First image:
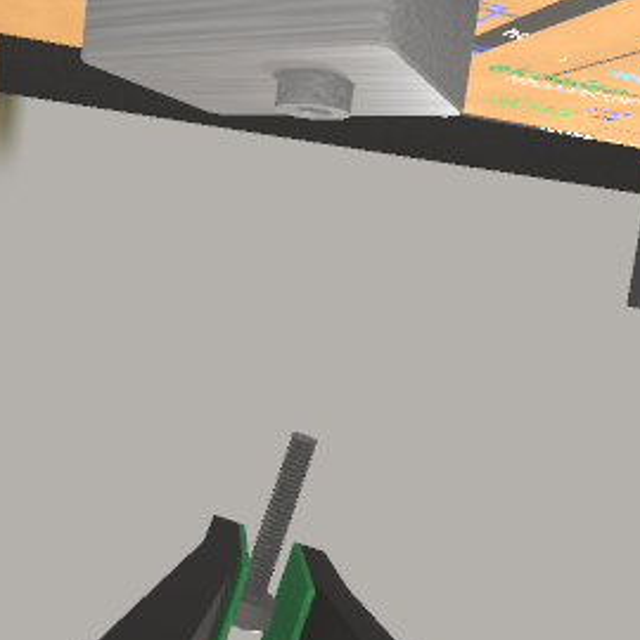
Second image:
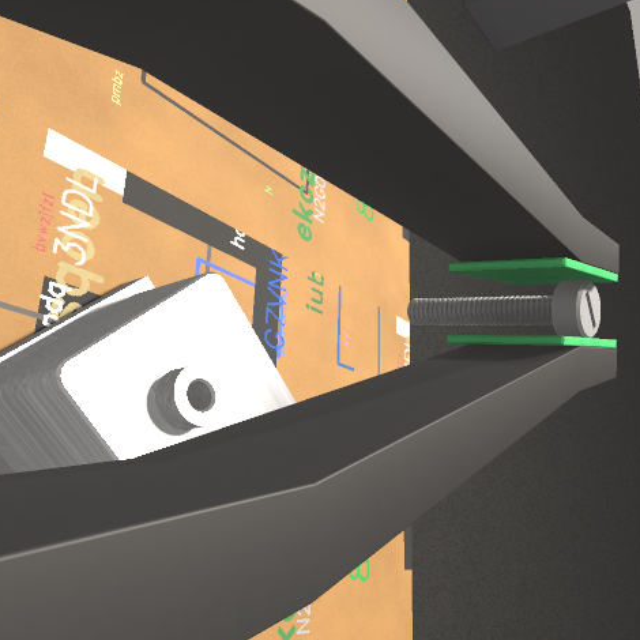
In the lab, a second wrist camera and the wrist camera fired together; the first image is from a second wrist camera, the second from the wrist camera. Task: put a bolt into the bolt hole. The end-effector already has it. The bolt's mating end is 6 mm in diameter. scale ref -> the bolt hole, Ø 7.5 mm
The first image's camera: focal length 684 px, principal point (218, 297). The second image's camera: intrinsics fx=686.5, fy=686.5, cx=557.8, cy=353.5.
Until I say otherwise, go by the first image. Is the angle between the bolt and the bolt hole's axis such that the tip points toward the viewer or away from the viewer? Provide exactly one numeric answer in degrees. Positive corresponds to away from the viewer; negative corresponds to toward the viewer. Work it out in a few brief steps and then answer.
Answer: If it were straight, the bolt would be seen about 106° from end-on
It's seen about 99° from end-on
Its back end leans 106 - 99 = 7° toward the viewer, so its tip points away from the viewer
=> 7
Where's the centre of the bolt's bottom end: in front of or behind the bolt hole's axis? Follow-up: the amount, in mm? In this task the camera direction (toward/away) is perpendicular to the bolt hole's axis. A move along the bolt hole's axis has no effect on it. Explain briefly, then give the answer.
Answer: The first image: tip at (305, 436), bolt hole at (312, 112)
The second image: tip at (414, 311), bolt hole at (201, 395)
Let g be the gap along the axis, d the offset away from the first image's camera, and s the offset to the right in the first image
s ≈ 7.5 mm
In the first image it looks 67.1 mm out along the axis: 0.98 g + 0.19 d = 67.1
In the second image it looks 43.8 mm out along the axis: 0.68 g + 0.73 d + 0.02 s = 43.8
Solving: g = 69.4 mm, d = -4.9 mm
=> 4.9 mm in front
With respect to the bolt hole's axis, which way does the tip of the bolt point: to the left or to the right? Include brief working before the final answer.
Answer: Tip at (305, 436)
30 mm back along its center line: (260, 568)
If it were straight, that would be at (287, 569)
The difference has a component of 27.2 px to the left
At about 4.67 px/mm, that's 27.2 / 4.67 = 5.8 mm
Its back end leans asin(5.8 / 30) = 11° that way, so its tip points to the right
=> right
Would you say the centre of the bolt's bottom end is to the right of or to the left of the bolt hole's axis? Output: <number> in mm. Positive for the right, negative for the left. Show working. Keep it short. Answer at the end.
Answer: Tip at (305, 436), bolt hole at (312, 112)
Gap along the axis ≈ 69.2 mm
Pushed straight in, it lands at (348, 111)
Its miss has a component of 36.0 px to the right
Scale that way ≈ 4.82 px/mm
Offset = 36.0 / 4.82 = 7.5 mm
=> 7.5
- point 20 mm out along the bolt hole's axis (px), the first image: (300, 205)
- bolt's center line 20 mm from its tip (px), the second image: (494, 311)
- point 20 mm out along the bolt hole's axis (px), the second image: (261, 381)
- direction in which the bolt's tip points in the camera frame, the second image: [-0.90, -0.02, 0.43]
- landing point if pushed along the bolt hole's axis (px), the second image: (179, 369)
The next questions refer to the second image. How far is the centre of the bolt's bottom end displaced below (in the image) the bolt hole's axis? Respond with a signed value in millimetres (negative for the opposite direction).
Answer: -7.7
